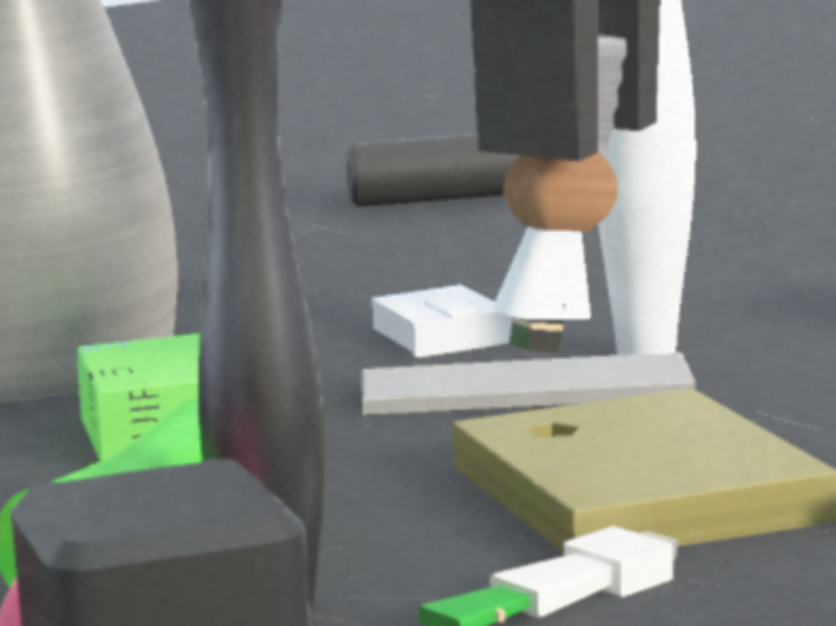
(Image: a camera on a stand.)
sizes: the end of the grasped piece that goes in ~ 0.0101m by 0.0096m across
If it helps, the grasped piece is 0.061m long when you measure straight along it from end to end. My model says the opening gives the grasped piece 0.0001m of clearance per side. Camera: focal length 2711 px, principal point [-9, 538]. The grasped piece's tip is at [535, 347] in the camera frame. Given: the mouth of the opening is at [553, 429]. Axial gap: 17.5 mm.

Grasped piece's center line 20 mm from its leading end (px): [551, 246]
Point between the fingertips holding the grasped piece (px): [568, 136]
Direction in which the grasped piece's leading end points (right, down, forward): [-0.10, 0.96, 0.27]
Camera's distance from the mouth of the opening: 55.0 cm
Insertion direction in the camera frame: [0.09, 0.94, 0.32]
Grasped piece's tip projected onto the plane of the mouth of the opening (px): [537, 432]
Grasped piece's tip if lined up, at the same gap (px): [551, 344]
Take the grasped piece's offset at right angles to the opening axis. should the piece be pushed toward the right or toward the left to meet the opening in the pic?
toward the right
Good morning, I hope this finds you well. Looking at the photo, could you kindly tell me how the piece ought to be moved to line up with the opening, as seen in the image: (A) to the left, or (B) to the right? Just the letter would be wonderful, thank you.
B
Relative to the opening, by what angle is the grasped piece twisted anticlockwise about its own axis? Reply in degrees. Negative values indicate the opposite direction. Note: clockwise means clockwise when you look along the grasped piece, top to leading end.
15.0
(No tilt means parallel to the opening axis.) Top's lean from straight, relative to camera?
4.8° away from the camera.
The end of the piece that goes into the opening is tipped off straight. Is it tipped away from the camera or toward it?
toward
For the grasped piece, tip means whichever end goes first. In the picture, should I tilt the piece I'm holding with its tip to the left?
No
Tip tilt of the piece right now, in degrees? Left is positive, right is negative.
+10.2°
